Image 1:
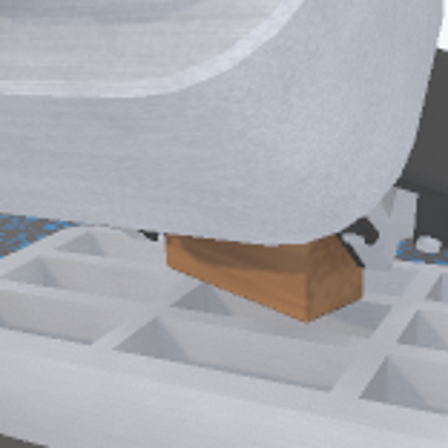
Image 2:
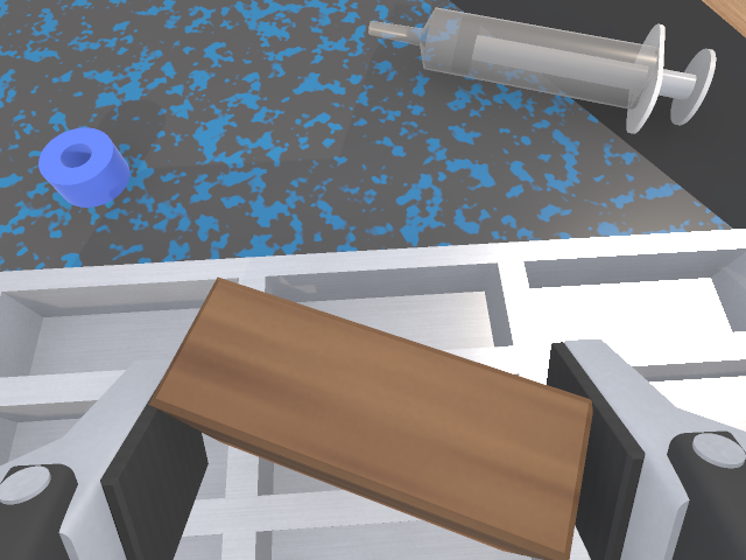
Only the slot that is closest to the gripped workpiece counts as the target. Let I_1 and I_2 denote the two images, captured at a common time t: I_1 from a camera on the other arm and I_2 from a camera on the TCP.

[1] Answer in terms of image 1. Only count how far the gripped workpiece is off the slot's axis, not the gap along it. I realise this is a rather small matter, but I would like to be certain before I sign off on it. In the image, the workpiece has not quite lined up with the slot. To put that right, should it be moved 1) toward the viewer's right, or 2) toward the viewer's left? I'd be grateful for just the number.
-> 1
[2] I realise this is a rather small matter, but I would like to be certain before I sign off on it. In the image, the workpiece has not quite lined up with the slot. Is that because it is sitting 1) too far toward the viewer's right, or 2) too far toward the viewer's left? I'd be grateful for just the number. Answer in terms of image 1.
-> 2
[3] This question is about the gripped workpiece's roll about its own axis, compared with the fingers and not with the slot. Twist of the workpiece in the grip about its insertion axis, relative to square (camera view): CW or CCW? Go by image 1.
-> CW
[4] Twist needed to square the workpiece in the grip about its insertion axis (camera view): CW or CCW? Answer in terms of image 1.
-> CCW
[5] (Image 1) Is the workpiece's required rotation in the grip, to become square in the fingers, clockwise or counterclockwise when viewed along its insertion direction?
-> Counterclockwise
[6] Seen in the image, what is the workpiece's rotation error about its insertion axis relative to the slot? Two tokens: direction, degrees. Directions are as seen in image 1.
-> clockwise 23
